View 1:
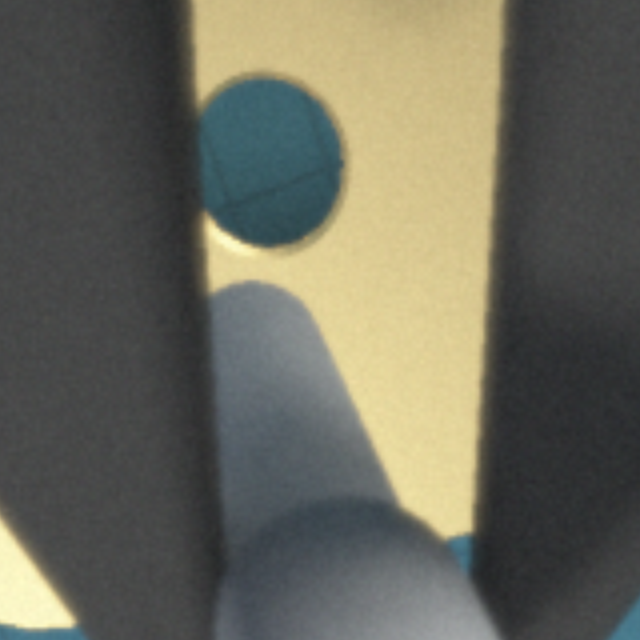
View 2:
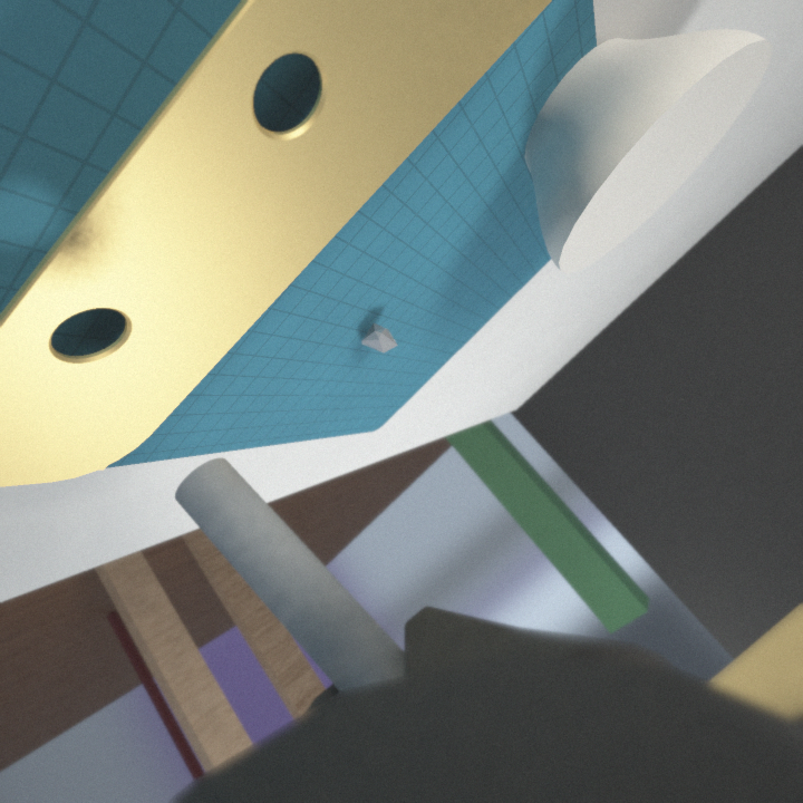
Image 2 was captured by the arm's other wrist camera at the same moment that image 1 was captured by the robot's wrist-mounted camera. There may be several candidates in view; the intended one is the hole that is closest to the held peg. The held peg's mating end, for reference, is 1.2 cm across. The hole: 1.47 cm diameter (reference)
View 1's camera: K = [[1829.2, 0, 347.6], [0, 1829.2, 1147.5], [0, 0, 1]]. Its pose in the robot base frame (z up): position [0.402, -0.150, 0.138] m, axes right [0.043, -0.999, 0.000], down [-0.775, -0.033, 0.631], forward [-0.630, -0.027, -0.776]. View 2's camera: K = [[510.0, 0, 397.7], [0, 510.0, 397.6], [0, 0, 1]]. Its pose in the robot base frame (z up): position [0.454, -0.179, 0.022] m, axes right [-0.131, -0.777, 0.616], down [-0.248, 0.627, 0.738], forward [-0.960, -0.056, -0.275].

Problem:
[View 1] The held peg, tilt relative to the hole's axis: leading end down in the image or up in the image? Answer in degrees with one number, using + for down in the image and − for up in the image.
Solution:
0
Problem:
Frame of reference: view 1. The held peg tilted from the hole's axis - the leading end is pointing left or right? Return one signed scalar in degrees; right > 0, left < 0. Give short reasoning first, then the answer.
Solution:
Leading end at (251, 359)
50 mm back along its center line: (333, 598)
If it were straight, that would be at (217, 606)
The difference has a component of 115.9 px right
At about 16.61 px/mm, that's 115.9 / 16.61 = 7.0 mm
Its back end leans asin(7.0 / 50) = 8° that way, so its leading end points left
Answer: -8
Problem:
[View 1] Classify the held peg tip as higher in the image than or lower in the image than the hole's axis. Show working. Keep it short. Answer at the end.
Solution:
Leading end at (251, 359), hole at (265, 167)
Gap along the axis ≈ 37.4 mm
Pushed straight in, it lands at (267, 245)
Its miss has a component of 78.5 px down in the image
Scale that way ≈ 11.46 px/mm
Offset = 78.5 / 11.46 = 6.8 mm
Answer: Lower
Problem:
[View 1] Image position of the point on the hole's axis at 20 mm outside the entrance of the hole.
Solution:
(257, 217)
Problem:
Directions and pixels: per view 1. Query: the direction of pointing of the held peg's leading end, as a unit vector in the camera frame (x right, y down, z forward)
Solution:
[-0.14, -0.62, 0.77]
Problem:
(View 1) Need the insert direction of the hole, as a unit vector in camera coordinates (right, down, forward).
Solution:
[0.00, -0.63, 0.78]
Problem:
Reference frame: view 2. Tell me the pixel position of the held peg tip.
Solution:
(202, 480)
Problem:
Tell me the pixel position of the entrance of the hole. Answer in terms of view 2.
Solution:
(92, 336)
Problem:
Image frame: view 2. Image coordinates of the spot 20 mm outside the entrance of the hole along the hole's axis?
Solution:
(138, 408)
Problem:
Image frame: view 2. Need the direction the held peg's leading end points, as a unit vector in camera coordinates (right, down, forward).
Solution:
[-0.72, -0.64, 0.28]
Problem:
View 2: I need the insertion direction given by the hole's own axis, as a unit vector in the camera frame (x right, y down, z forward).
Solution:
[-0.62, -0.74, 0.27]
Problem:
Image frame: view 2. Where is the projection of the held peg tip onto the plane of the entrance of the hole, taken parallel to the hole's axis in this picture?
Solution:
(115, 347)
